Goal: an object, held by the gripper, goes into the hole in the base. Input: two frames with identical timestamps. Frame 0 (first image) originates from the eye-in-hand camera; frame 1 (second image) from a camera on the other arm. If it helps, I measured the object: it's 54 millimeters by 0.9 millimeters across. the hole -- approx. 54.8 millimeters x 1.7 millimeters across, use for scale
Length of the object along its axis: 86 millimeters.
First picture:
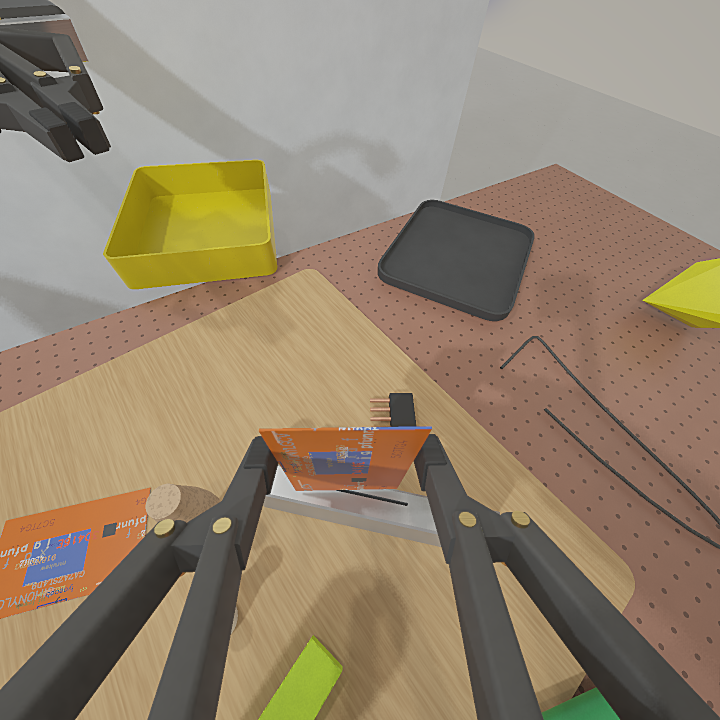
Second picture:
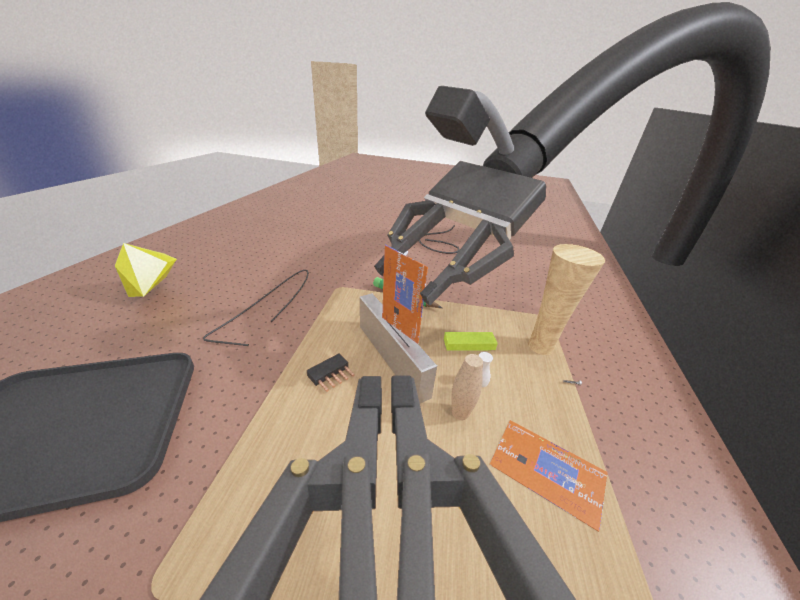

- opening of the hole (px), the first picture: [358, 493]
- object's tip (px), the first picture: [346, 489]
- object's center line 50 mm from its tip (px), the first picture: [346, 462]
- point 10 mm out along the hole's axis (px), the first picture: [358, 489]
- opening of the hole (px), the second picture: [395, 331]
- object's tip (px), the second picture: [399, 330]
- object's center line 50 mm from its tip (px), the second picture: [402, 289]
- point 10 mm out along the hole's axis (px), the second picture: [396, 323]
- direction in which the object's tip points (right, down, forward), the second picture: [-0.06, 0.82, 0.56]
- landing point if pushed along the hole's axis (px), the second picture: [399, 334]
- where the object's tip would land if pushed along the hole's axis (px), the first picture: [346, 491]
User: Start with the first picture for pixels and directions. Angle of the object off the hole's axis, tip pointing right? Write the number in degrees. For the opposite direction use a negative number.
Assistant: 0
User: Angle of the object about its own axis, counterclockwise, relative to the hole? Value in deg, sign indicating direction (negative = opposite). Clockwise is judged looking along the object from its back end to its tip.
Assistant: +13
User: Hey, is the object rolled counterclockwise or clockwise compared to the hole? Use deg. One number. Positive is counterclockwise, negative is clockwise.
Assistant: +13
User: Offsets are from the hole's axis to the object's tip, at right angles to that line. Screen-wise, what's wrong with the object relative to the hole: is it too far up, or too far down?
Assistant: It's too far up on the screen.
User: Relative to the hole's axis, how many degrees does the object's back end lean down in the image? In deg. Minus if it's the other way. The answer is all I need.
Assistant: 0
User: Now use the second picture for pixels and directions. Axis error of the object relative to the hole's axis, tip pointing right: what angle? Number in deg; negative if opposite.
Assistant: 0
